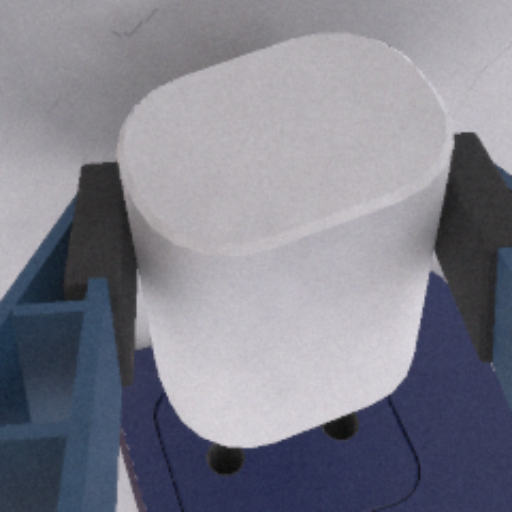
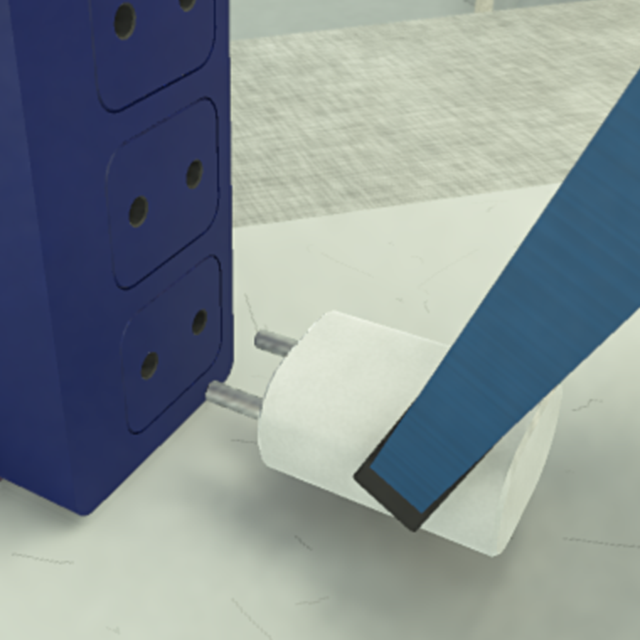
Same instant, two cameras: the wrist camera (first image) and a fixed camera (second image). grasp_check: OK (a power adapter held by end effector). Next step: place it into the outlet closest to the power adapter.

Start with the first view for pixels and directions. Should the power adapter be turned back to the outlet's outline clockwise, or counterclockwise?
clockwise
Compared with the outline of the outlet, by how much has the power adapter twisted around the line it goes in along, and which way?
Anticlockwise, 5°.
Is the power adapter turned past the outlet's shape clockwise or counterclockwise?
counterclockwise
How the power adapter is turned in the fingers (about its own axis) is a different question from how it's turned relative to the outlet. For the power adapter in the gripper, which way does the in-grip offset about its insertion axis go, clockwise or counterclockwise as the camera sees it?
counterclockwise
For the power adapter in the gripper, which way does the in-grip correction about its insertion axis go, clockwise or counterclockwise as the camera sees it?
clockwise
